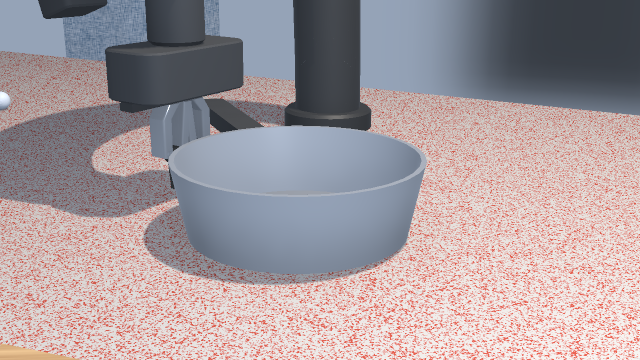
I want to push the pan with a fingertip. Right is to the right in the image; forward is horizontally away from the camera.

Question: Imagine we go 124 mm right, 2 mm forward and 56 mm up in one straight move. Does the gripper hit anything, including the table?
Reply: Yes
